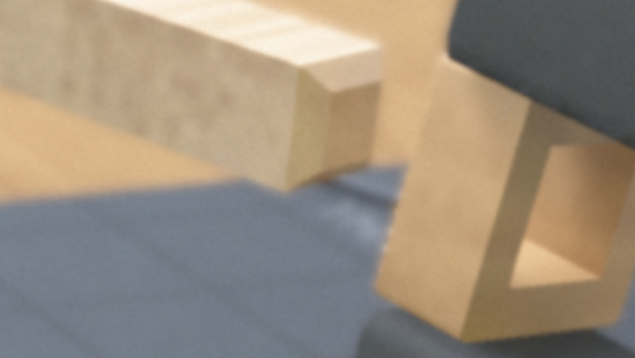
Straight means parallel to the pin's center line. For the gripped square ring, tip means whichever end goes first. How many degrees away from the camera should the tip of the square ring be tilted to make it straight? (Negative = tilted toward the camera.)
-2°
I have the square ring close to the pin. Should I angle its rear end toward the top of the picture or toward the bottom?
Top
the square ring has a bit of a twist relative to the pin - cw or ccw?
cw
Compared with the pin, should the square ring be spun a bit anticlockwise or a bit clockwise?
anticlockwise
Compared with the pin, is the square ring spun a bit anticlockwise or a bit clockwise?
clockwise
